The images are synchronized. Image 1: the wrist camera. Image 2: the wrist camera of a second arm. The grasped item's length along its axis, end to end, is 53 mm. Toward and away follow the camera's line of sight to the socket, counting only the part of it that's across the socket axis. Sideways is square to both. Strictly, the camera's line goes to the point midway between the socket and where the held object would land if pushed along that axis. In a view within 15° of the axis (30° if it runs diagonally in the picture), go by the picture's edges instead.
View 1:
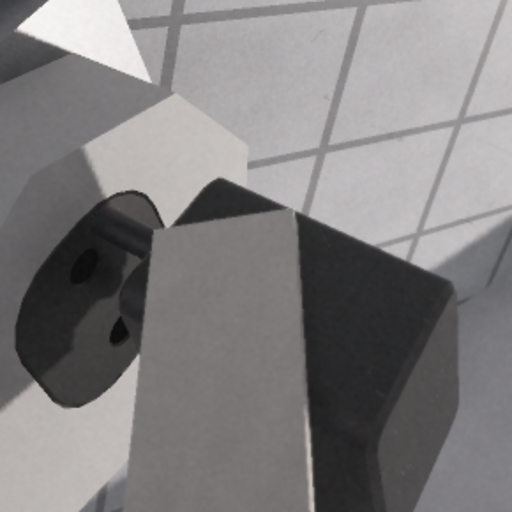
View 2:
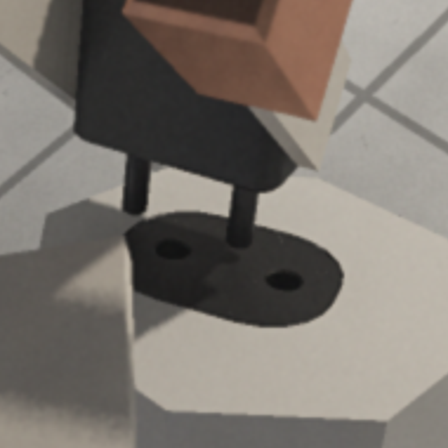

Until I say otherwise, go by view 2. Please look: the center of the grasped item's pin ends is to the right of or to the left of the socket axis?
left
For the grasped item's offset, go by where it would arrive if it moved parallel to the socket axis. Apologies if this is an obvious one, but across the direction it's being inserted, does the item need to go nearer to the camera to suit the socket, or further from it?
nearer
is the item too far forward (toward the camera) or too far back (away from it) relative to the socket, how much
too far back, 6 mm
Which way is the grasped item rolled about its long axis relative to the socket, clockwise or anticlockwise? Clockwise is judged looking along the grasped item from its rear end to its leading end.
clockwise
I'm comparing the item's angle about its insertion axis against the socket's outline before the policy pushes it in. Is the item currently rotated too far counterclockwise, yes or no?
No.
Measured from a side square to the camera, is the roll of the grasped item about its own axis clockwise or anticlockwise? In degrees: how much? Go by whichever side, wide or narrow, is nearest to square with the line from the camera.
clockwise, 21°
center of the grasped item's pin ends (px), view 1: (115, 255)
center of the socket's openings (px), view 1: (105, 299)
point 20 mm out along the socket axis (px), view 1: (202, 355)
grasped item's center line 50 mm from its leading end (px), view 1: (401, 411)
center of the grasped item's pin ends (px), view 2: (185, 226)
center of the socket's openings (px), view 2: (227, 264)
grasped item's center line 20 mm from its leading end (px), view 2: (198, 116)
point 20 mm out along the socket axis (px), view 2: (240, 151)
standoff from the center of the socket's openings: 2 mm
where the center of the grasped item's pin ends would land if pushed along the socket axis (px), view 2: (184, 239)
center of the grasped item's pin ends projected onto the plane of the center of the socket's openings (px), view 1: (104, 249)
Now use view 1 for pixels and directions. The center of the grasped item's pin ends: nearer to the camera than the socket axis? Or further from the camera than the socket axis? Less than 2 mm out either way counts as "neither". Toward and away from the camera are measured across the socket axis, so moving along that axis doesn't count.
nearer
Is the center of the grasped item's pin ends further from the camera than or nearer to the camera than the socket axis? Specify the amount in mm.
nearer, 8 mm
